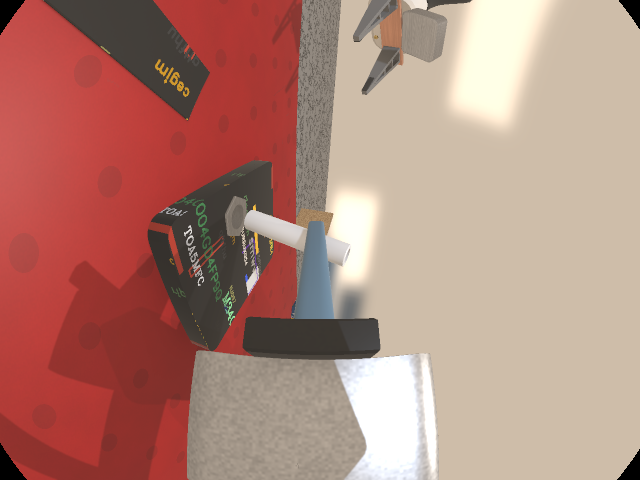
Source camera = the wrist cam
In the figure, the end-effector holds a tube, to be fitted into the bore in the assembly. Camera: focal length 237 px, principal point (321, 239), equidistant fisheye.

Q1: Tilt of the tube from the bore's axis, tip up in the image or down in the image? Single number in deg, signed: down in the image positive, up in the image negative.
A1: -9

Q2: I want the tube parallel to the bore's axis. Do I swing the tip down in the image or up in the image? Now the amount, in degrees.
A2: 9° down

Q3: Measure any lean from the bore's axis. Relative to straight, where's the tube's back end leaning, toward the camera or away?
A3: It's leaning toward the camera.

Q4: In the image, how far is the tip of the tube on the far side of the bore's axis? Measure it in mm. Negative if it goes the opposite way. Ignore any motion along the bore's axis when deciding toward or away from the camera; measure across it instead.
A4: -1.5
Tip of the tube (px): (250, 219)
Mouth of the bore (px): (237, 216)
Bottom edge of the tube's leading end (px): (247, 229)
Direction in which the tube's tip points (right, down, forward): [-0.91, -0.33, 0.26]

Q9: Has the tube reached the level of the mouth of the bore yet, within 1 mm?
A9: No
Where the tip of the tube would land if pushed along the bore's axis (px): (236, 217)
